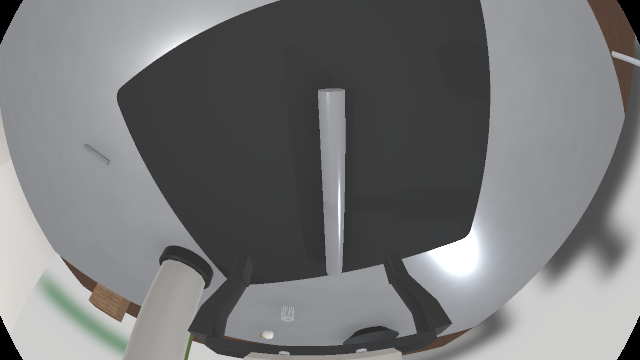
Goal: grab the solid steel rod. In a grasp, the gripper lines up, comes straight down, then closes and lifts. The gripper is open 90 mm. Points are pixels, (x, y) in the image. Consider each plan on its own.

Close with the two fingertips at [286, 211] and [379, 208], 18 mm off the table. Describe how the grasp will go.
It slips out of the fingers as they lift.

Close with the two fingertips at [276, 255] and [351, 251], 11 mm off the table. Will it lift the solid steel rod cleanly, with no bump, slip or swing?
No

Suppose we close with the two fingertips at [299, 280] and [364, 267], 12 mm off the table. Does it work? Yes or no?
No

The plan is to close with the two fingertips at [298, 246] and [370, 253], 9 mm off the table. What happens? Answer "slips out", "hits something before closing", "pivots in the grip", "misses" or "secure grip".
pivots in the grip

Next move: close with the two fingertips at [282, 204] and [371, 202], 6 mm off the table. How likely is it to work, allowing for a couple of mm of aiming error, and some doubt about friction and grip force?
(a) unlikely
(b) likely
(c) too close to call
b

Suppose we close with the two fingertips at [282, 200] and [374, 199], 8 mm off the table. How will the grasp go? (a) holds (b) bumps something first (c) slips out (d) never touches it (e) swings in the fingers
a

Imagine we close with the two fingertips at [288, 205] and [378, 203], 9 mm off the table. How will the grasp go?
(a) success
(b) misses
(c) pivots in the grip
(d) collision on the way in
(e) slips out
a

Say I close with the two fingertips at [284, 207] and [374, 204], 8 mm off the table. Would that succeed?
Yes.
